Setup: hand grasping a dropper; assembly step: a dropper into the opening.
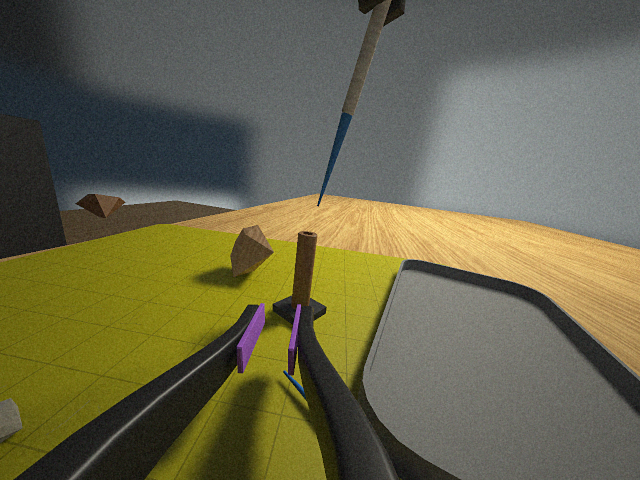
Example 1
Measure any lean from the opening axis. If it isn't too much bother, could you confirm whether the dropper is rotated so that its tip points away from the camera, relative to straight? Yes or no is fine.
Yes
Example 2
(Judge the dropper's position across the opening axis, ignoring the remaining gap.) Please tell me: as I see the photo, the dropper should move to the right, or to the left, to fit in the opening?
To the left
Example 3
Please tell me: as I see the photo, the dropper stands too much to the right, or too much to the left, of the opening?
Too much to the right
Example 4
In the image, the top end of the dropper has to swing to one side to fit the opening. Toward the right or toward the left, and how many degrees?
Toward the left, 11°
